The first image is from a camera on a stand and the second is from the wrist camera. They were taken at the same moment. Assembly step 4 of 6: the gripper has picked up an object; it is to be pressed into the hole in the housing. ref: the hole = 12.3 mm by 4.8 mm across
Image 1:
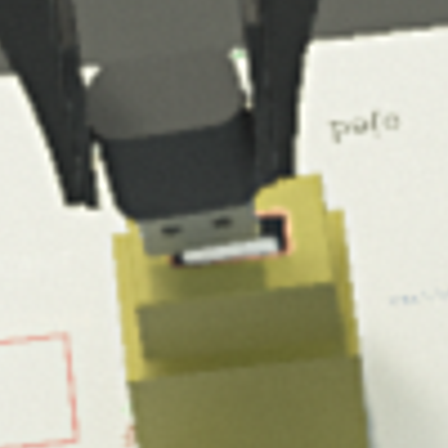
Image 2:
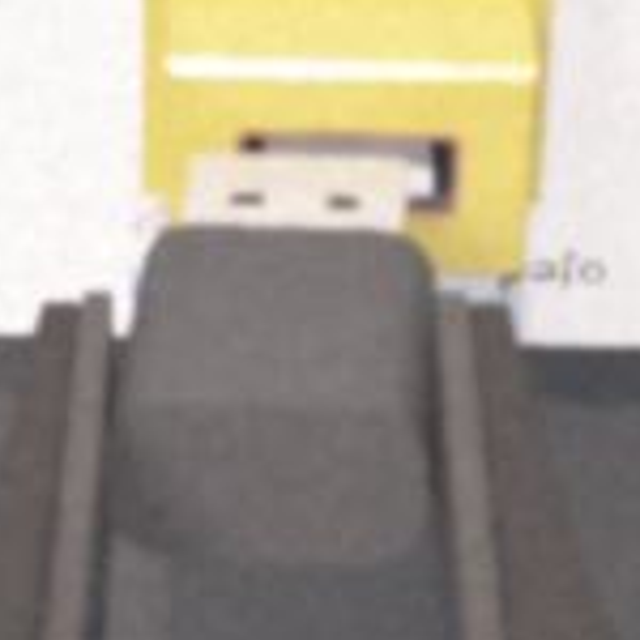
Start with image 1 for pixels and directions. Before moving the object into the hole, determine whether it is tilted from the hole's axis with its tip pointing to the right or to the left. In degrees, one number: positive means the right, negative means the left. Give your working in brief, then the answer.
Tip at [201, 231]
30 mm back along its center line: [164, 97]
If it were straight, that would be at [183, 95]
The difference has a component of 18.8 px to the left
At about 10.07 px/mm, that's 18.8 / 10.07 = 1.9 mm
Its back end leans asin(1.9 / 30) = 4° that way, so its tip points to the right
Answer: +4
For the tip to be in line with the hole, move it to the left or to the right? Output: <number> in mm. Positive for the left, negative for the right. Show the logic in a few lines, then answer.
Tip at [201, 231], hole at [228, 238]
Gap along the axis ≈ 2.2 mm
Pushed straight in, it lands at [202, 241]
Its miss has a component of 26.7 px to the left
Scale that way ≈ 9.65 px/mm
Offset = 26.7 / 9.65 = 2.8 mm
Answer: -2.8
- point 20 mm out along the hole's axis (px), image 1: [218, 149]
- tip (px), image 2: [300, 190]
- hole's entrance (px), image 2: [348, 174]
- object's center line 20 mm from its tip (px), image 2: [278, 370]
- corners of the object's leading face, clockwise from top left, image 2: [194, 151], [407, 157], [405, 228], [195, 221]
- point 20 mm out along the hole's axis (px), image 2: [356, 352]
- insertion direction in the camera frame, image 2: [0.03, -0.44, 0.90]
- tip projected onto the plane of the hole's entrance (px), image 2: [300, 172]
